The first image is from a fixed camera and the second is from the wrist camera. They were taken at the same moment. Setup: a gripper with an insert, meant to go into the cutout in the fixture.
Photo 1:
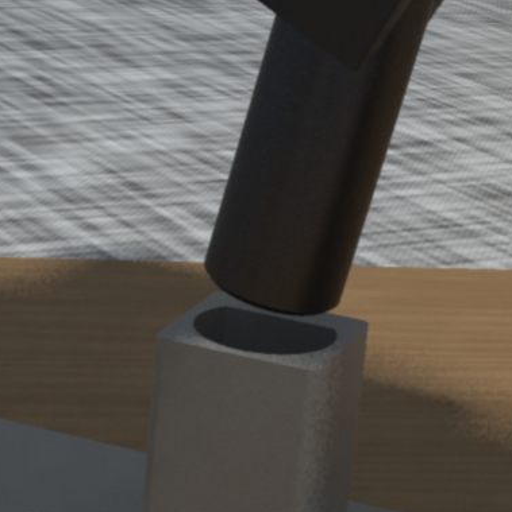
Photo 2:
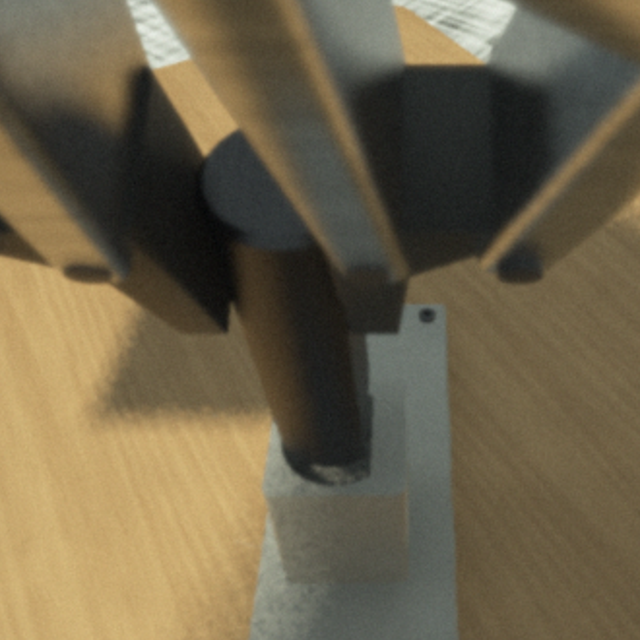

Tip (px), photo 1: (270,287)
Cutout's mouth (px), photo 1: (265,328)
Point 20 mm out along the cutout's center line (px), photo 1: (277,209)
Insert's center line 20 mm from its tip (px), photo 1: (305,172)
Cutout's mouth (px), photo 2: (338,434)
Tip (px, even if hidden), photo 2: (335,414)
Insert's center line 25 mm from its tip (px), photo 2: (322,350)
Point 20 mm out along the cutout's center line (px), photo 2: (330,371)
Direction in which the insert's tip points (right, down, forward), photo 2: [-0.01, 0.58, 0.81]
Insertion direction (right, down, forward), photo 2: [0.00, 0.73, 0.69]
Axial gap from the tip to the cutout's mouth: 7 mm
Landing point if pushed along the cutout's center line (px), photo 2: (337,435)
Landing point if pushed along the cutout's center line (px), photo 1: (266,329)
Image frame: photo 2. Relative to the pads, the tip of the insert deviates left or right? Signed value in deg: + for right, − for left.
0
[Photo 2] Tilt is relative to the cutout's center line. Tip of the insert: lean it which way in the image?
Left
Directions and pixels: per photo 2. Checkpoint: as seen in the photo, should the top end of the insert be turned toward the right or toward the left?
right
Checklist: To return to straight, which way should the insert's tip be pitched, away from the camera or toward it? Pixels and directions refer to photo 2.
The tip should be pitched 11° toward the camera.
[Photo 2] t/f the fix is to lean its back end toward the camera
false
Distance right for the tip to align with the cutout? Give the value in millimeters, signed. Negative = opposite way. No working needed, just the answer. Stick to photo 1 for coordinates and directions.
0
